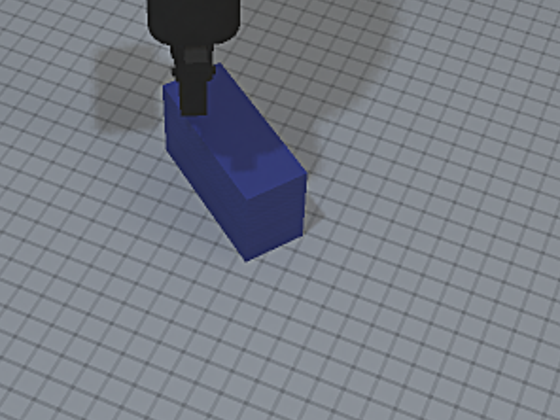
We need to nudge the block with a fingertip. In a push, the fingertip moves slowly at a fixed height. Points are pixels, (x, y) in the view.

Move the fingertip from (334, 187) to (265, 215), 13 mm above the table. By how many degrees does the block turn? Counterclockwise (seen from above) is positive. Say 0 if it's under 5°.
-27
